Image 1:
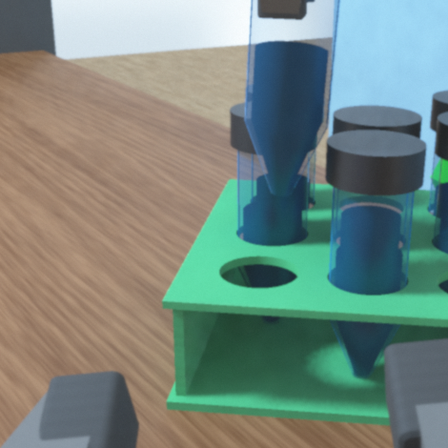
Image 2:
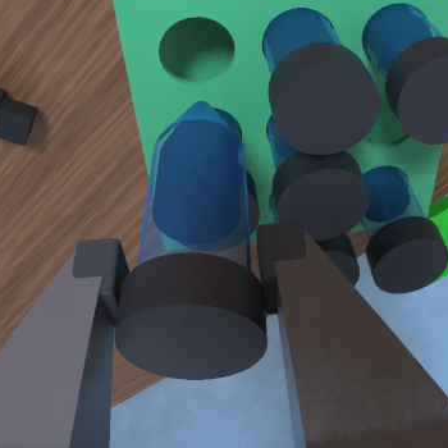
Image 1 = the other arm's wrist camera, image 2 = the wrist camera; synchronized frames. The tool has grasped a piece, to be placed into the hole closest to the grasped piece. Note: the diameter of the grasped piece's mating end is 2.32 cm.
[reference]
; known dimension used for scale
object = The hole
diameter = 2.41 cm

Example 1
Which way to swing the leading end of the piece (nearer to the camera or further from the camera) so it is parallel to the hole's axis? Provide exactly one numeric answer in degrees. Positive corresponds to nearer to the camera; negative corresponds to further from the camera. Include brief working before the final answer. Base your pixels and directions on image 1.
Leading end at (281, 192)
30 mm back along its center line: (288, 90)
If it were straight, that would be at (283, 88)
The difference has a component of 1.3 px nearer to the camera
At about 0.77 px/mm, that's 1.3 / 0.77 = 1.7 mm
Its rear end leans asin(1.7 / 30) = 3° that way, so its leading end points further from the camera
Final answer: +3

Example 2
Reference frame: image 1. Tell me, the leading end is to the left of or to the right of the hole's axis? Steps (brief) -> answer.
Leading end at (281, 192), hole at (259, 271)
Gap along the axis ≈ 25.1 mm
Pushed straight in, it lands at (279, 272)
Its miss has a component of 20.2 px to the right
Scale that way ≈ 3.33 px/mm
Offset = 20.2 / 3.33 = 6.1 mm
Final answer: Right
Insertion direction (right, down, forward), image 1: [-0.03, 0.91, 0.40]
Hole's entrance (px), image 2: (197, 52)
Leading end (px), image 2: (201, 109)
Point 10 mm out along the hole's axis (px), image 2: (197, 66)
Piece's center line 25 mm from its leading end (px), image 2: (198, 167)
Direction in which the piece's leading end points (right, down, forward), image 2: [0.00, -0.67, 0.74]
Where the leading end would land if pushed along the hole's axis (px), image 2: (200, 69)

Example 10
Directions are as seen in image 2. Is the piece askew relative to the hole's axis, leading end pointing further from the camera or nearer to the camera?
Nearer
